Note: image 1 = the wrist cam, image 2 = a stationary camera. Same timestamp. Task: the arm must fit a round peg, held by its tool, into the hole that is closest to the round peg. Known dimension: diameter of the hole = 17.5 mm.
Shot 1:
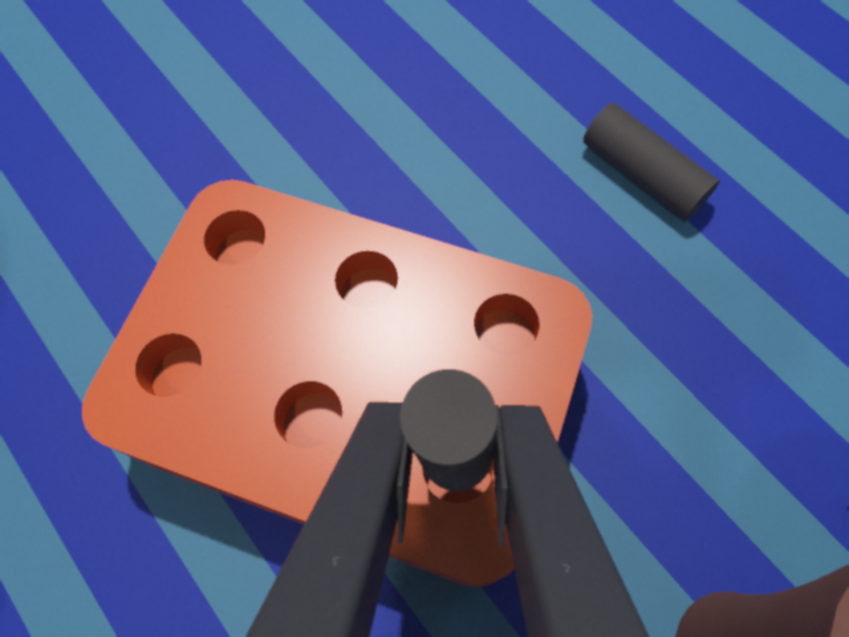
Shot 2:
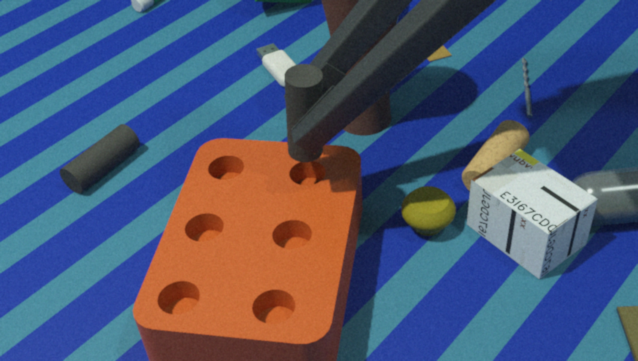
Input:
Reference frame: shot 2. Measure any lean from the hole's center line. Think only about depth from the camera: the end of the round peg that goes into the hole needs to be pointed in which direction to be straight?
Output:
Toward the camera
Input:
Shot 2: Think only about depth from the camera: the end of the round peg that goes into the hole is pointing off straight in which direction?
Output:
Away from the camera
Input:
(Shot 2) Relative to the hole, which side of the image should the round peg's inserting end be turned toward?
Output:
Right
